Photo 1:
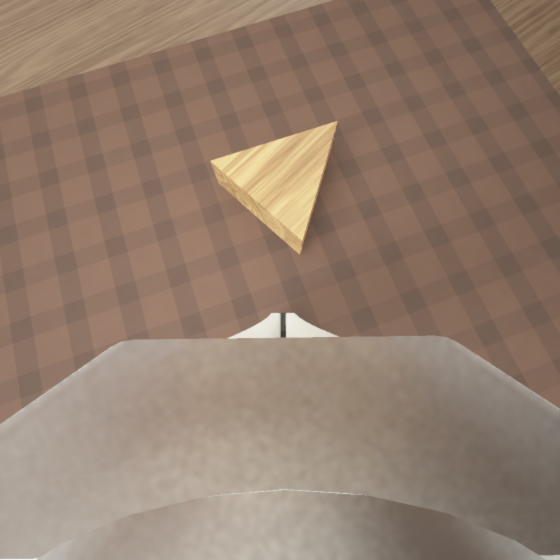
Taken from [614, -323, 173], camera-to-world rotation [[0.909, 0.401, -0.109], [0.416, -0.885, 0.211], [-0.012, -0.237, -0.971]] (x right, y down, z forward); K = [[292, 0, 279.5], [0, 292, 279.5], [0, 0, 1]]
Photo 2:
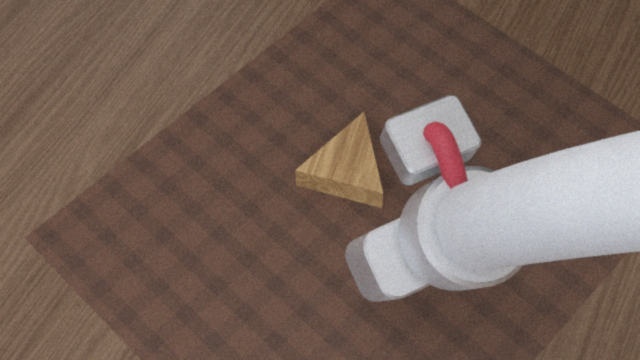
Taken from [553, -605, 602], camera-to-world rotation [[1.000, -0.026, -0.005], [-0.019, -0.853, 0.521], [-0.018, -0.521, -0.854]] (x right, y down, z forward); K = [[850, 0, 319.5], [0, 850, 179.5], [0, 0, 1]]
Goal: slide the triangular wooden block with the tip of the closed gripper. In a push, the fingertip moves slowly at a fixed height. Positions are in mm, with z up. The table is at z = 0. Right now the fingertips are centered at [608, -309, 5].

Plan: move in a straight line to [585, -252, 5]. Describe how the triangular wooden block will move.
It slides, and turns counterclockwise by about 20° (seen from above).

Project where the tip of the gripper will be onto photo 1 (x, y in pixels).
[288, 223]
